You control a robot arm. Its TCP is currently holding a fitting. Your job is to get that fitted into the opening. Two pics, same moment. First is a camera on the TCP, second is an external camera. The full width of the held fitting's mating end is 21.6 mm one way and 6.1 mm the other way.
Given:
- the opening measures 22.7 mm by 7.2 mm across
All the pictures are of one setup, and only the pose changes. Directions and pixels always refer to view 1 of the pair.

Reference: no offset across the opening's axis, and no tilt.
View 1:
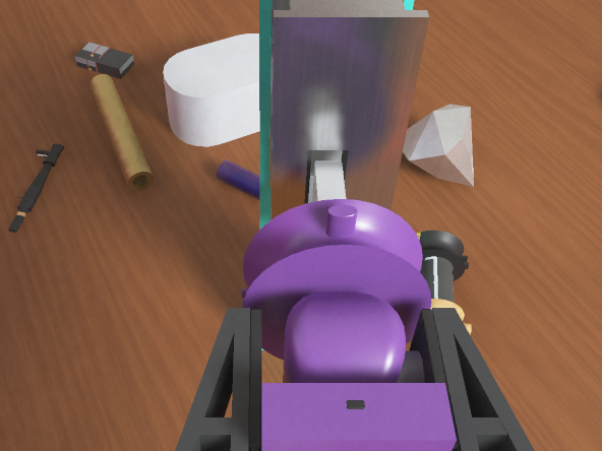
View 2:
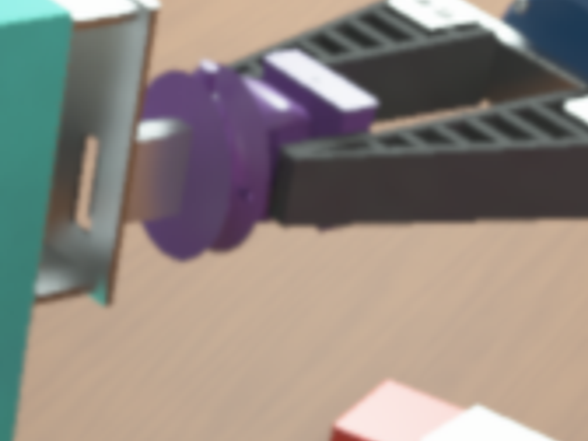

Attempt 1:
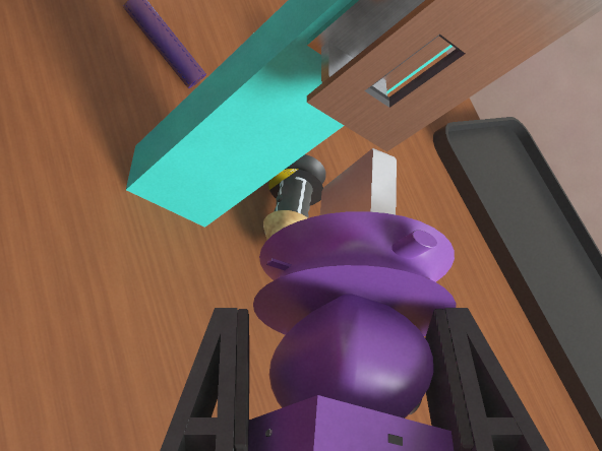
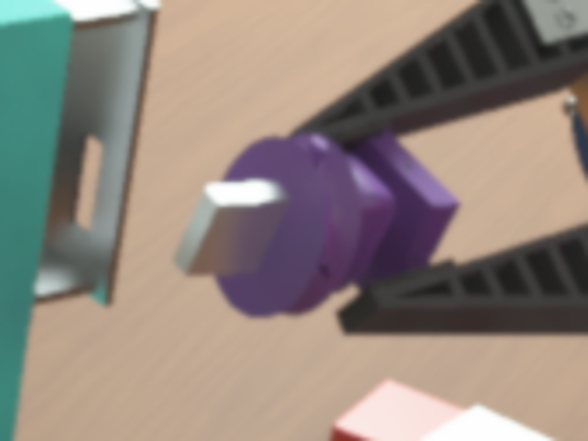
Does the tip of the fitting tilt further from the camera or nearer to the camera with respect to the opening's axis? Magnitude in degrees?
6° nearer

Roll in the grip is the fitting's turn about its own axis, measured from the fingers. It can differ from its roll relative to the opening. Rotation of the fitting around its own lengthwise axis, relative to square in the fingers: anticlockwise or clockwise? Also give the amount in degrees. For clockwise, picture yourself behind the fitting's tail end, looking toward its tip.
27° clockwise

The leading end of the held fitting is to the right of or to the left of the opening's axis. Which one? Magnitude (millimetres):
15.1 mm left

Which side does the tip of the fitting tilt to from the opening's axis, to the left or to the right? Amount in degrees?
5° right
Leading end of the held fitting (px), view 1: [357, 172]
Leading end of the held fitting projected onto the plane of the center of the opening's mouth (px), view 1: [353, 92]

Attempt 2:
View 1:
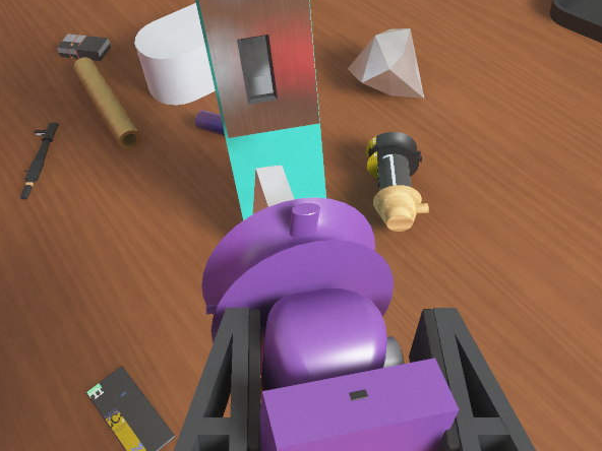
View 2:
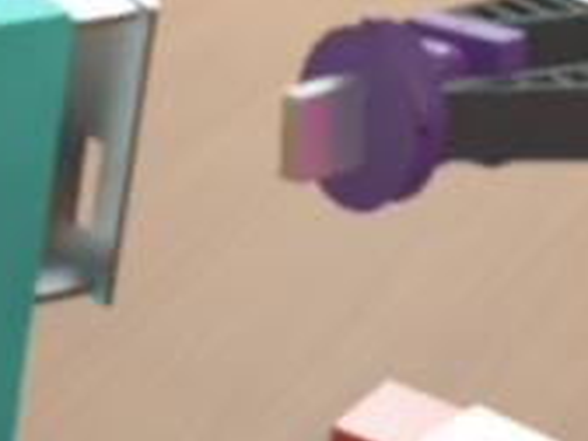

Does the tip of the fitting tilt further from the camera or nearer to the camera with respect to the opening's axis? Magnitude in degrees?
0°

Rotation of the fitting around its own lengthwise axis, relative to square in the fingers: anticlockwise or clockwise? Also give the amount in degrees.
3° clockwise

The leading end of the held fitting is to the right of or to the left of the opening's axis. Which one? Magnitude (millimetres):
3.3 mm left

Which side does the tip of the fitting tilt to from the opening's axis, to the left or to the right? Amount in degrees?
7° left
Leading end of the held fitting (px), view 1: [265, 197]
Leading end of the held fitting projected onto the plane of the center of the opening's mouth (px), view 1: [245, 62]
